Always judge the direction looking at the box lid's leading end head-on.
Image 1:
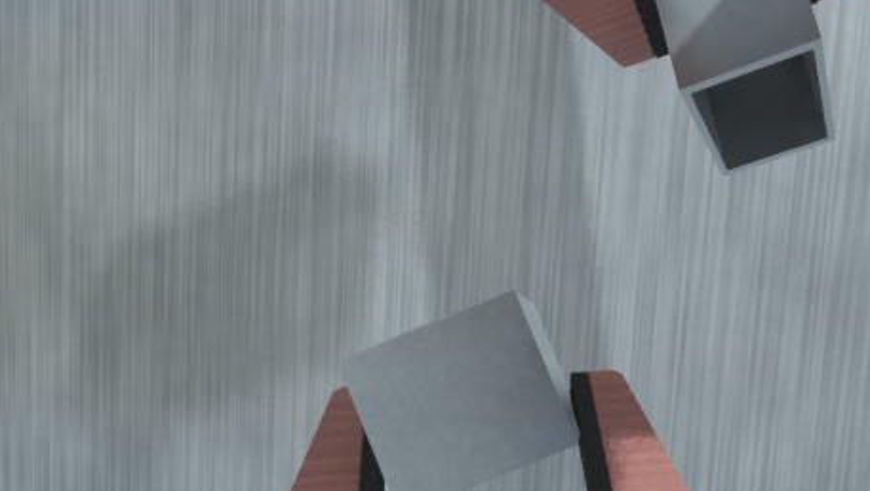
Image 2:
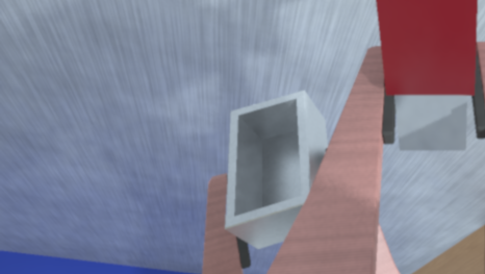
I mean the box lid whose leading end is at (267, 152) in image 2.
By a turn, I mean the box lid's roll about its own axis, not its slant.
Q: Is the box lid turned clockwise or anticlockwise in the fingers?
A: clockwise

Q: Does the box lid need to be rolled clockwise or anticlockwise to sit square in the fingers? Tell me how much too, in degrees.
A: anticlockwise, 7.8°
